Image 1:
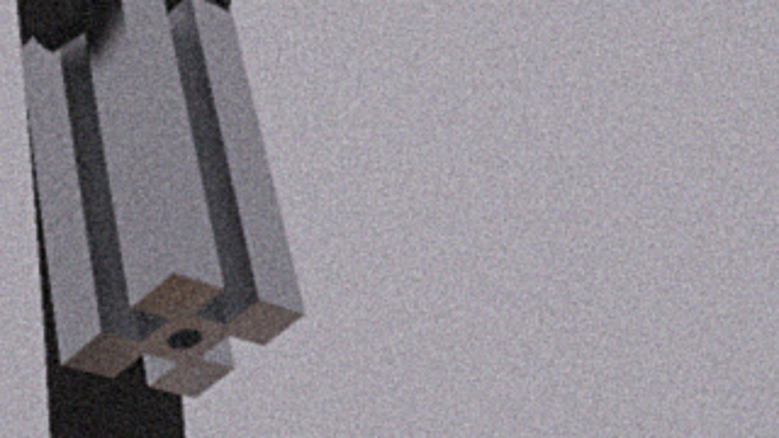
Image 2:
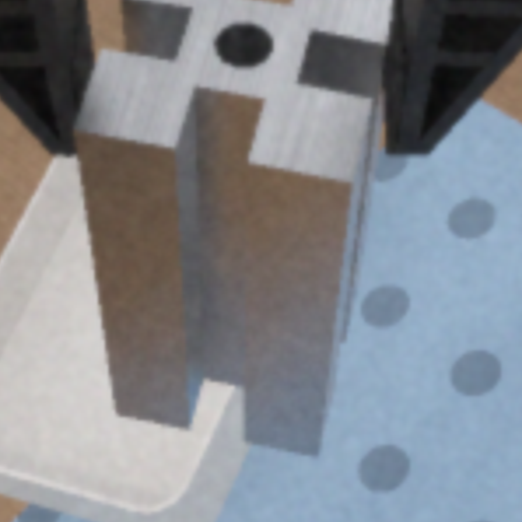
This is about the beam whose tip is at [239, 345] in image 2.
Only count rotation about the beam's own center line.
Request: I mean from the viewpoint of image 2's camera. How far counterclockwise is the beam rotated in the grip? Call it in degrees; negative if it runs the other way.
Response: -13
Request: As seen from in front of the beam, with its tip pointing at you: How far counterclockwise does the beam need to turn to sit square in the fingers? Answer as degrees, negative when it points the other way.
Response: -13
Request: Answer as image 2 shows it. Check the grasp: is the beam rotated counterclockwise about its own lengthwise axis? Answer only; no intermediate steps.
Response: No
